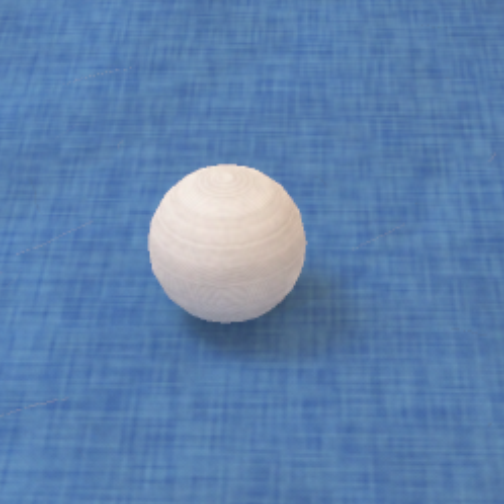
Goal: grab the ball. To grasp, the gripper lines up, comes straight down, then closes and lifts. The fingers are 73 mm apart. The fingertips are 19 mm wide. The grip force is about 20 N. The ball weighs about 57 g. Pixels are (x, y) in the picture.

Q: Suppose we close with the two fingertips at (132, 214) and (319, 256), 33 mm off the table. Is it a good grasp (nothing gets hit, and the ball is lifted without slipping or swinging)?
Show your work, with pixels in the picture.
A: Way in: clear.
The fingers overlap it by 24 mm from their tips.
Width at the pads: 55 mm
Once gripped, the pads press on it about 10° from head-on.
Weight: about 57 g
Center of mass: (227, 244), 2 mm horizontally from the middle of where it's gripped
The pads can hold that.
Answer: Yes
